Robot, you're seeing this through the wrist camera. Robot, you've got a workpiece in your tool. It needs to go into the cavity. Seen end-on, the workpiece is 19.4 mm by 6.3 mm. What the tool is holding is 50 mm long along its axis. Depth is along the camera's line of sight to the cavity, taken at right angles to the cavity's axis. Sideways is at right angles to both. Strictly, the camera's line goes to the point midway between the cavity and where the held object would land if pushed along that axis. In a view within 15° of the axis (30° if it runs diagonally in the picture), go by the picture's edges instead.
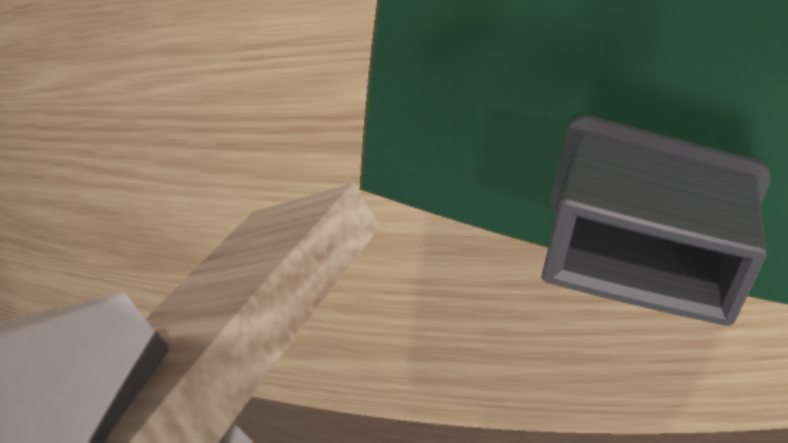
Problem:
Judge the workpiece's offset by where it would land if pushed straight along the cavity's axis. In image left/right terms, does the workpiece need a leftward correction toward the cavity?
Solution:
No
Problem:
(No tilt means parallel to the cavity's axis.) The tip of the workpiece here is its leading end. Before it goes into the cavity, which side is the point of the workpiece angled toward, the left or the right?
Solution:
It's angled toward the right.
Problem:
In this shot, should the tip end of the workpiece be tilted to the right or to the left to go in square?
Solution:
It should be tilted to the left.
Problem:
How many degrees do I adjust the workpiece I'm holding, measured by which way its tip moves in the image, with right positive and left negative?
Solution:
-4.7°
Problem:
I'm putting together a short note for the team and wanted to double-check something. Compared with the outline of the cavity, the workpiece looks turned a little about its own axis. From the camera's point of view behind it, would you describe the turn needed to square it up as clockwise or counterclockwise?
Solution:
Clockwise
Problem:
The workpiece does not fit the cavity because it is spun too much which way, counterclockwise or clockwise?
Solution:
counterclockwise
